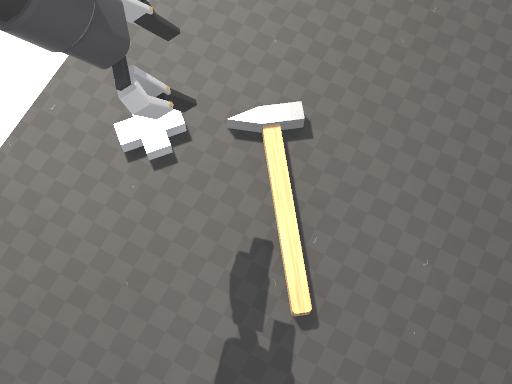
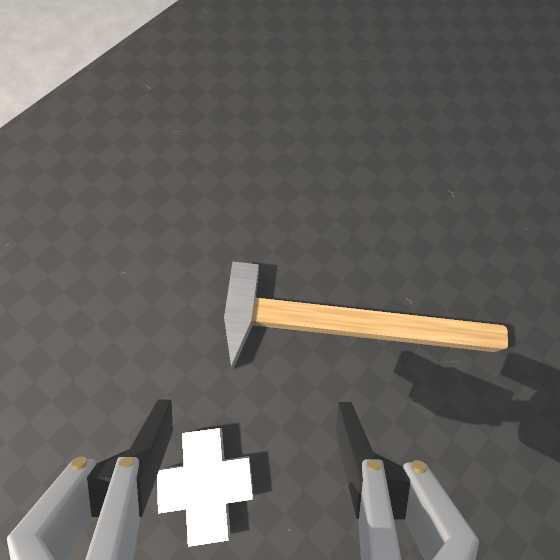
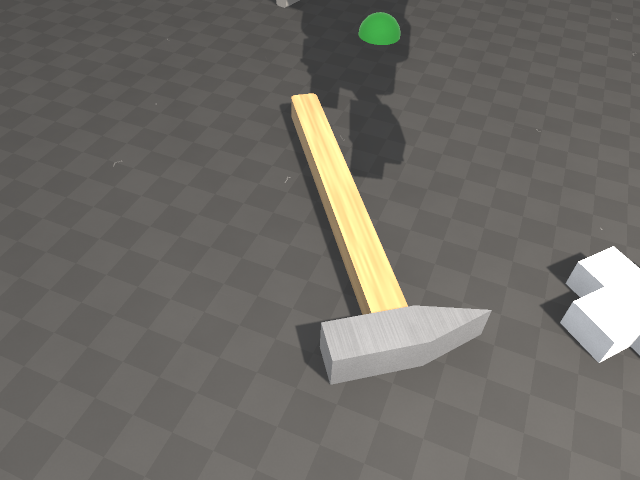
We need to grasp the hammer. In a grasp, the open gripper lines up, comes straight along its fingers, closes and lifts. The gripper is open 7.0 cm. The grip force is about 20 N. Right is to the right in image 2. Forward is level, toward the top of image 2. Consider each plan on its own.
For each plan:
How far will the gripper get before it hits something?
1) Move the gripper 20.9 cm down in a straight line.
About 16.3 cm
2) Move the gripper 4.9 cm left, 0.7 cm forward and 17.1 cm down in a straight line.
All the way
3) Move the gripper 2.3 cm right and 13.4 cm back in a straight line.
All the way
